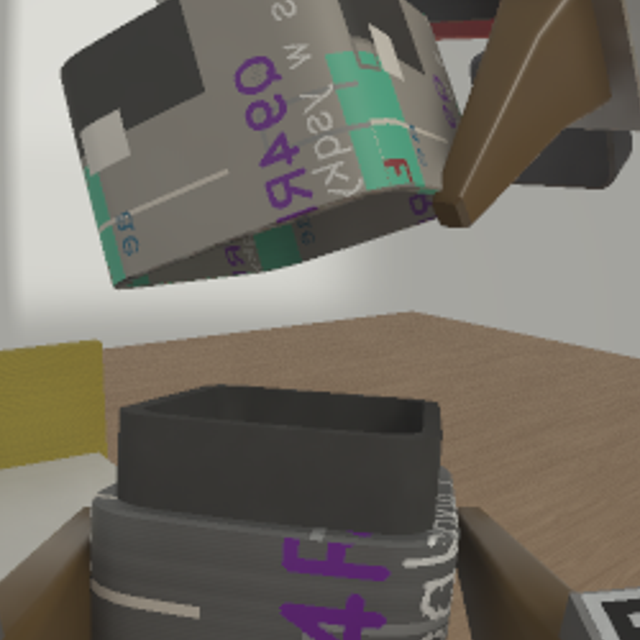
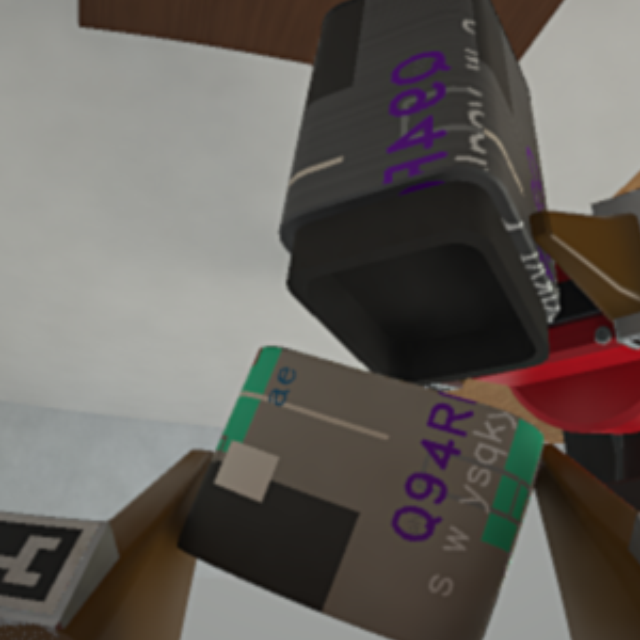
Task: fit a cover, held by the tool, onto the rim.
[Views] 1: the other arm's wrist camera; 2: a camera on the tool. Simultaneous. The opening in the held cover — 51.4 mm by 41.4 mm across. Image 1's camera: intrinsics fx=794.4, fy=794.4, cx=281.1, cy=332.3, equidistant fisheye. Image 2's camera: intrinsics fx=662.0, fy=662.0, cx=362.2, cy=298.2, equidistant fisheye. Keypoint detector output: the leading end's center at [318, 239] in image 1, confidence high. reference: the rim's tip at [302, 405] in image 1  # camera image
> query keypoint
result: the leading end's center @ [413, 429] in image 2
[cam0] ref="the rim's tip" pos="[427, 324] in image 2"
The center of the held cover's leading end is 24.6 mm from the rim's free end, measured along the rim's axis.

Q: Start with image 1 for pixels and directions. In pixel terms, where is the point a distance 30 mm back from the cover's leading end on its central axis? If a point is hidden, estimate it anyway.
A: [264, 57]
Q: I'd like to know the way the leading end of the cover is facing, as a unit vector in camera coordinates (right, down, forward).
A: [0.27, 0.96, -0.01]
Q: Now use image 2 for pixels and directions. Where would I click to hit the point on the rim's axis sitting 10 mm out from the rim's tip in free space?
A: [426, 369]
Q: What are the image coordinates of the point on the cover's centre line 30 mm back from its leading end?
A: [352, 593]
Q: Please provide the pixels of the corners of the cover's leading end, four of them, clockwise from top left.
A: [243, 333], [548, 420], [532, 493], [334, 433]
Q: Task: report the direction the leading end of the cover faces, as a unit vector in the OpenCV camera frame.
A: [0.35, -0.87, 0.36]
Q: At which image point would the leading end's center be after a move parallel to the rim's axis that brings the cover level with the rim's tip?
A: [417, 310]
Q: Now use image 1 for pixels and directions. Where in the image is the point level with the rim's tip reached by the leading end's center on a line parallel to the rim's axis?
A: [308, 402]
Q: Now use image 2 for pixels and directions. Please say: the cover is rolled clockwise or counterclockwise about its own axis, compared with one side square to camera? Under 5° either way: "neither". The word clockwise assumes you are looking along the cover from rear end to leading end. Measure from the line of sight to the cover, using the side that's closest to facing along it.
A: counterclockwise
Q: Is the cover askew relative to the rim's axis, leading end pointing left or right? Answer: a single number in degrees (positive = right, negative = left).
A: 17
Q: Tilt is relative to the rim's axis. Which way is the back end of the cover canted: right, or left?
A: It's canted left.
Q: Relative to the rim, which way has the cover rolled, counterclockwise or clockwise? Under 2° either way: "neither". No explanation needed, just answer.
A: clockwise
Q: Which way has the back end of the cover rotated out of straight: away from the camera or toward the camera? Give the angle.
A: Away from the camera, 10°
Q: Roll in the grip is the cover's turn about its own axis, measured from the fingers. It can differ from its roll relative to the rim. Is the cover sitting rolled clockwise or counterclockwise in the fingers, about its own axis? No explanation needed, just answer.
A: counterclockwise
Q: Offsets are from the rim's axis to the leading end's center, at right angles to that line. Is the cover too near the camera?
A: Yes
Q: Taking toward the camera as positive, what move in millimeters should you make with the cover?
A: -5 mm
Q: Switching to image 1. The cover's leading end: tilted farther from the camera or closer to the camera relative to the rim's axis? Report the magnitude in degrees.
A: closer, 1°
